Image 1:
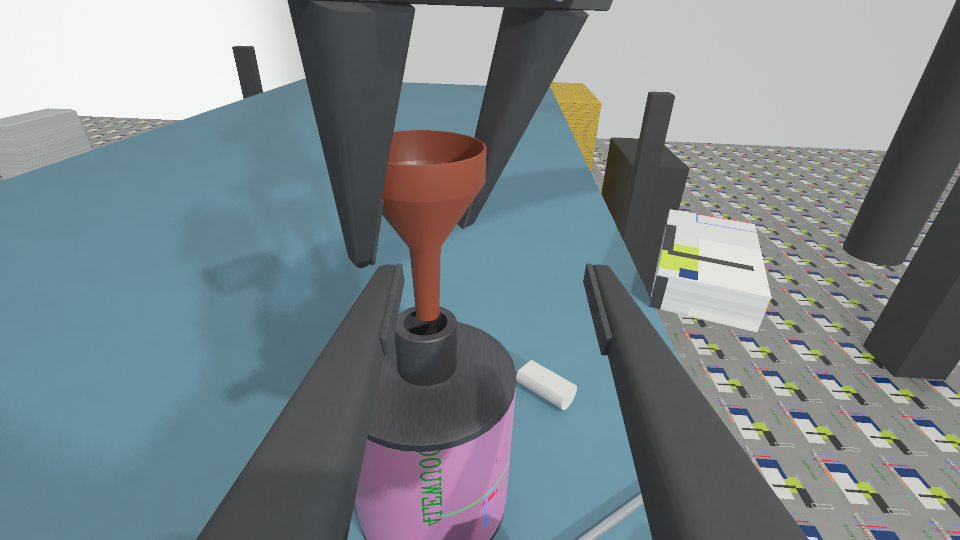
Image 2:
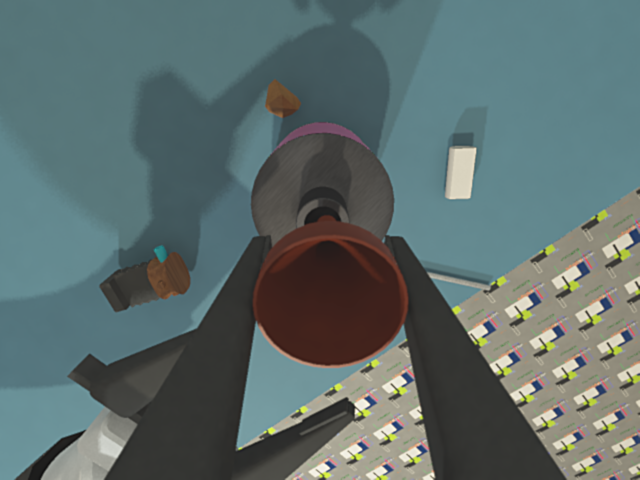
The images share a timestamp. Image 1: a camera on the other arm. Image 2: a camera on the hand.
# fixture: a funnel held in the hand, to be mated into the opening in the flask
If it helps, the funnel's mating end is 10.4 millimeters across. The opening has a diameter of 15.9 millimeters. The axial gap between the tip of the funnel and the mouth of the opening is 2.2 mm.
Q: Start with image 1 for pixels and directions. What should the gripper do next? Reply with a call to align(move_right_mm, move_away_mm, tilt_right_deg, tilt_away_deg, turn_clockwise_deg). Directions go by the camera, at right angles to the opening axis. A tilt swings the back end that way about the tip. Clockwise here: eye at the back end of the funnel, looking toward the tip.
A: align(-0.9, -1.5, 0, 0, 0)
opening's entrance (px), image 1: (425, 321)
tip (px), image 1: (427, 314)
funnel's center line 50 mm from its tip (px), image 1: (422, 181)
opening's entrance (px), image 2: (322, 224)
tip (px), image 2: (326, 225)
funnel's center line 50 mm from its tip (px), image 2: (329, 285)
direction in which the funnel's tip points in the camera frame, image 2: [0.00, -0.38, 0.93]
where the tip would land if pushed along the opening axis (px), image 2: (326, 223)
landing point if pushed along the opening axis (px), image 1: (427, 319)
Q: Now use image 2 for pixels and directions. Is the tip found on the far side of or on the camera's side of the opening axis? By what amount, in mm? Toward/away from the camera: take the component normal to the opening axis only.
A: camera's side, 1 mm
